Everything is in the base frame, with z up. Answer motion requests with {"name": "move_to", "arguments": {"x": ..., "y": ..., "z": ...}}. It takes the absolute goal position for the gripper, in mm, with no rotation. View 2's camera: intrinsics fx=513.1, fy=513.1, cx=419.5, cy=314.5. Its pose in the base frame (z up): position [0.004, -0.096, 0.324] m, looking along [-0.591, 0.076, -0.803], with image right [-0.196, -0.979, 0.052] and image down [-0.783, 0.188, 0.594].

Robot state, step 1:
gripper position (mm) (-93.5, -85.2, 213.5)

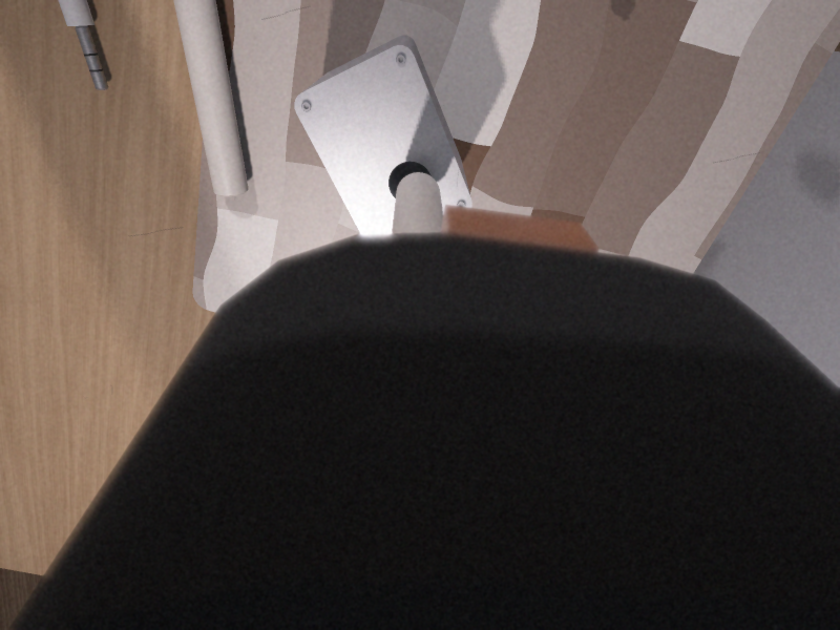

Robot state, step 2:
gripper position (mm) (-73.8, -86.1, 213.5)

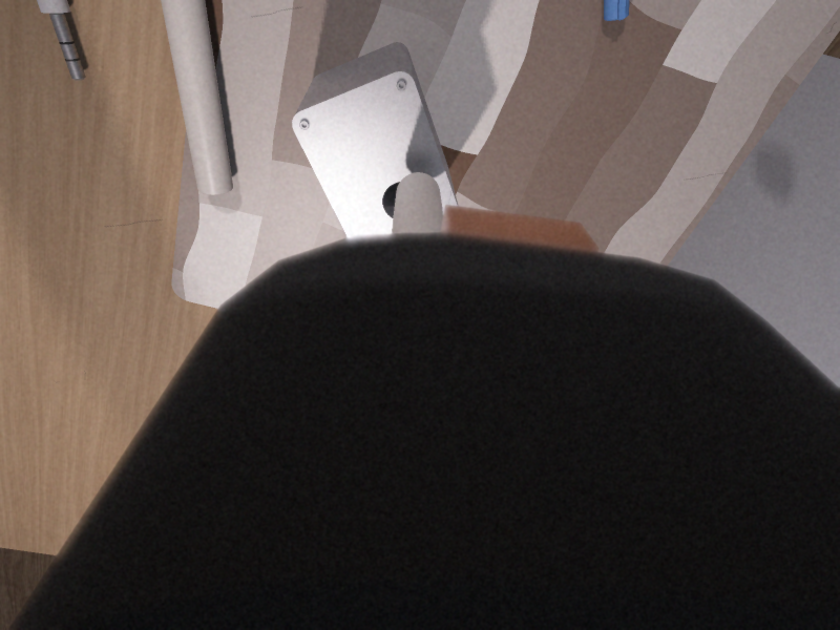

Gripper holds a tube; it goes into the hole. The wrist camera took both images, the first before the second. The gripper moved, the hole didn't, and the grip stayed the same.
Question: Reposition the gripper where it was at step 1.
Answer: {"name": "move_to", "arguments": {"x": -93.5, "y": -85.2, "z": 213.5}}

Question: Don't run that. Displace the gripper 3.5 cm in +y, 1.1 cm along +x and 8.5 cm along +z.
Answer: {"name": "move_to", "arguments": {"x": -62.8, "y": -51.1, "z": 298.5}}
